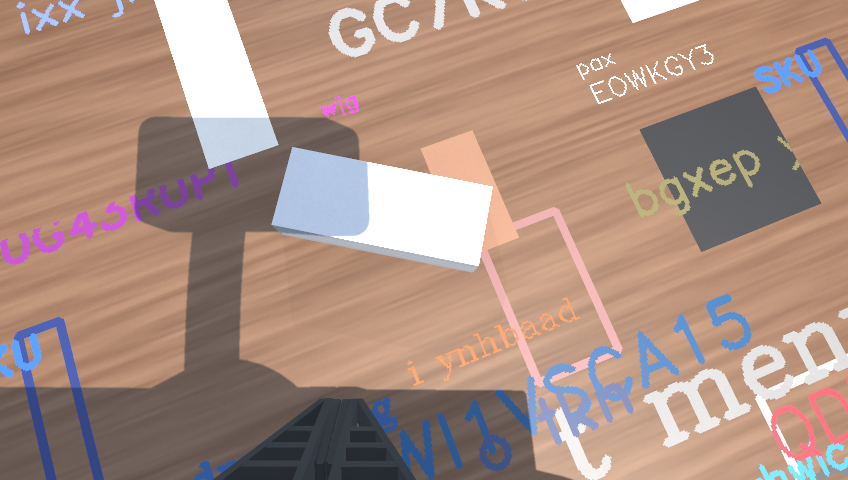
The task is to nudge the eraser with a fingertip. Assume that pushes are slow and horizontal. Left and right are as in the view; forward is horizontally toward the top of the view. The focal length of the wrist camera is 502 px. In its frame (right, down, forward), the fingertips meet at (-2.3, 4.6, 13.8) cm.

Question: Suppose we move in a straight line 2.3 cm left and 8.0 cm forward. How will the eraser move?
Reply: It slides, and turns clockwise by about 40° (seen from above).

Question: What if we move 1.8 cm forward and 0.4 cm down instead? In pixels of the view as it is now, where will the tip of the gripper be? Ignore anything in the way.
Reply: (345, 342)

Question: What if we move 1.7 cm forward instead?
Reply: (343, 345)
